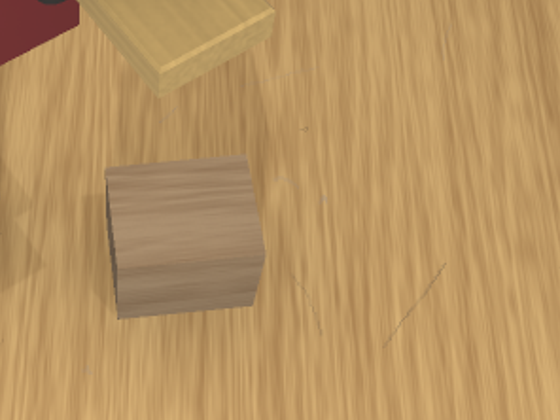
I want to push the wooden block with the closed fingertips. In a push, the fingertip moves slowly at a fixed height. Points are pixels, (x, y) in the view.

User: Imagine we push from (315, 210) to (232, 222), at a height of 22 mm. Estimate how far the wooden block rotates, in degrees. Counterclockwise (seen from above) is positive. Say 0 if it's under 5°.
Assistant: 0

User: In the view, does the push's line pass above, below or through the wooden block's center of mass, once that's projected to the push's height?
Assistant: Through it

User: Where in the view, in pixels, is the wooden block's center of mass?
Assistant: (180, 238)

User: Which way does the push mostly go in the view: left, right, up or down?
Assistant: left
